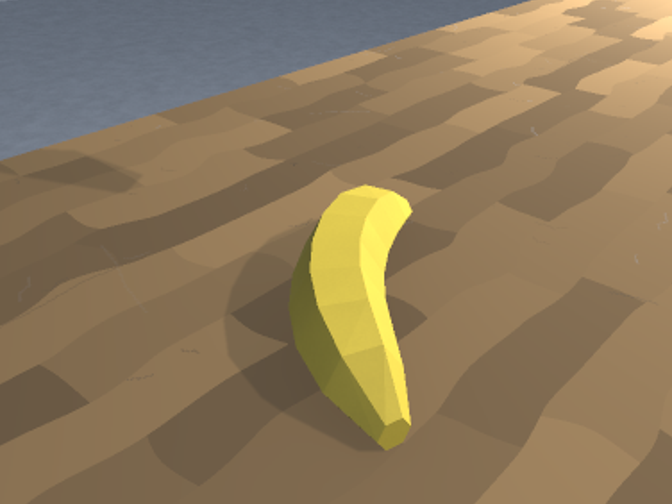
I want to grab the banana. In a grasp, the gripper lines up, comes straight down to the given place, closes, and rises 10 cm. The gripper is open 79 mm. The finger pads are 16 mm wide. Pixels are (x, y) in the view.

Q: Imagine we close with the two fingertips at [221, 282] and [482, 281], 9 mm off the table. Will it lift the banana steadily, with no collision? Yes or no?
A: Yes
